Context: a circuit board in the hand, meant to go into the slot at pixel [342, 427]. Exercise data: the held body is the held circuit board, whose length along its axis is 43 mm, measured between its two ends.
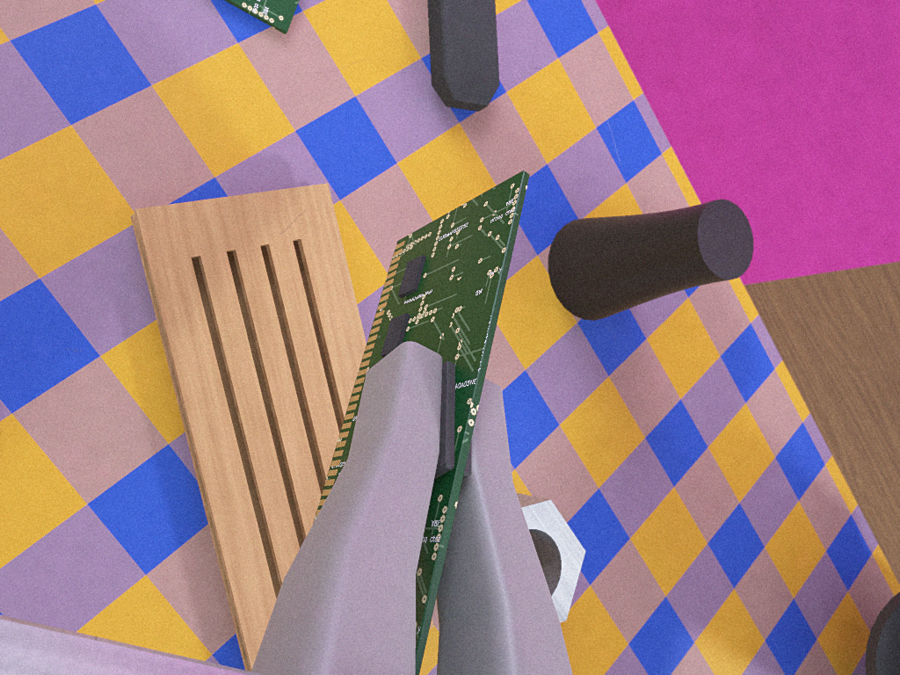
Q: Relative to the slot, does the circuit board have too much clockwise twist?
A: Yes.
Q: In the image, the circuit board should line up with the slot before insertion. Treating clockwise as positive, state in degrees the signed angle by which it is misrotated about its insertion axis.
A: +37°
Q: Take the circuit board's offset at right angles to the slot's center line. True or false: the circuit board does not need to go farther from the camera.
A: False
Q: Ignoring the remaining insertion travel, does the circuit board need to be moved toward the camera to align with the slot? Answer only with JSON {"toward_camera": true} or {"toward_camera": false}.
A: {"toward_camera": false}
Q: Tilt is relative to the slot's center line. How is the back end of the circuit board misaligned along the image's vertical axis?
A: Tilted up
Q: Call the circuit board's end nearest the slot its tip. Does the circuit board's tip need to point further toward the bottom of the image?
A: No
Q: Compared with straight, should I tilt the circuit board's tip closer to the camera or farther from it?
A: Farther from the camera.
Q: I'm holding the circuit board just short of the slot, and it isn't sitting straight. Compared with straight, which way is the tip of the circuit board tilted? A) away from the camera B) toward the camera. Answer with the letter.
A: B
